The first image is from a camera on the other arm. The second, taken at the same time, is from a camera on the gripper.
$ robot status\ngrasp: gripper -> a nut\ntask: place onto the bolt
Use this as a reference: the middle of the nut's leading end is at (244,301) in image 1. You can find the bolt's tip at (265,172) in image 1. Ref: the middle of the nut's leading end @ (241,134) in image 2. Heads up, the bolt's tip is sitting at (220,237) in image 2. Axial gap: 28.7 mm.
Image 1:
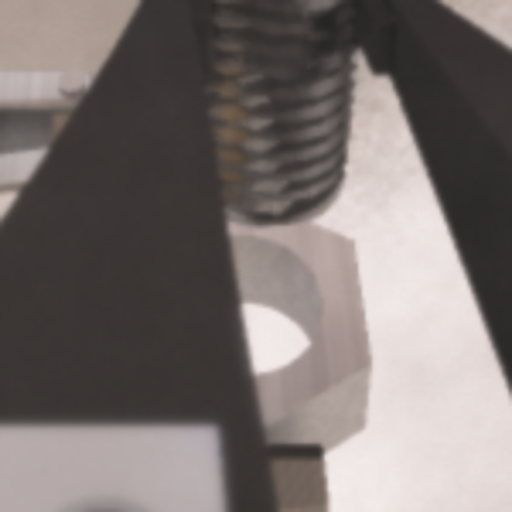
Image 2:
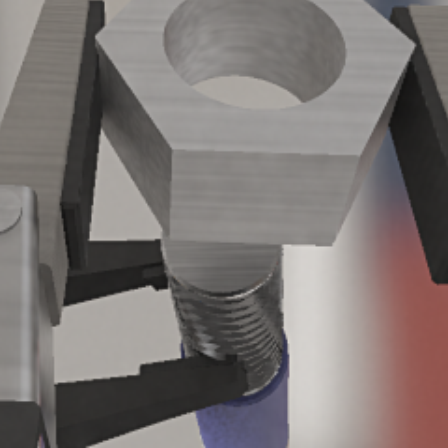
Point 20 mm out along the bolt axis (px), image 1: (258,284)
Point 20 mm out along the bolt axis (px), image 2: (211,166)
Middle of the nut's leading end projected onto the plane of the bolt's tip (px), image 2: (248,242)
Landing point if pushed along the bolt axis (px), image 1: (254,145)
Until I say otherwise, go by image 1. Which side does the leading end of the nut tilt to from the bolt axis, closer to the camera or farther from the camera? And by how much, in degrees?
Closer, 8°
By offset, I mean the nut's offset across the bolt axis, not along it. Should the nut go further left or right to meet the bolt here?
right
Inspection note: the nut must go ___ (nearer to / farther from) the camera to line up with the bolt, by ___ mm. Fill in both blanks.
Nearer to, 4 mm
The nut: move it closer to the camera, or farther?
Closer
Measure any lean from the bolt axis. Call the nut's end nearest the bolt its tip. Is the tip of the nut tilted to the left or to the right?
The tip is tilted to the left.
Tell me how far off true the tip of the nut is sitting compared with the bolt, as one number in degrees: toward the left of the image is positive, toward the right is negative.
2°
